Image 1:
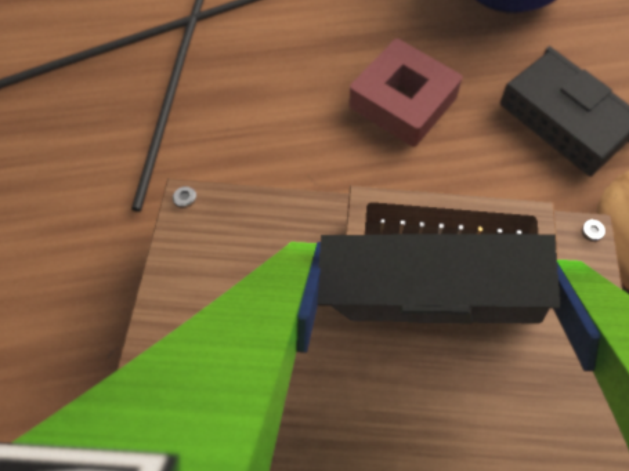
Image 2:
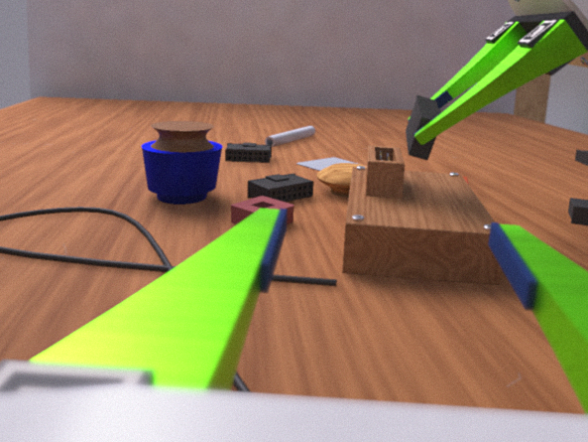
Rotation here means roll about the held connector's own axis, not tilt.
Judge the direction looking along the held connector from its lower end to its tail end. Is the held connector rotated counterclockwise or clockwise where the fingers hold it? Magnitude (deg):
clockwise, 2 degrees
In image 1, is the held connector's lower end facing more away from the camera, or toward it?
away
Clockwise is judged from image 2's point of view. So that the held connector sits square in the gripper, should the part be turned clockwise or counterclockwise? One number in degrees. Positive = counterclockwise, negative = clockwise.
-2
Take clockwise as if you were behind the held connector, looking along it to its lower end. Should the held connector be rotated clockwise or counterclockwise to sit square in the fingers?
clockwise
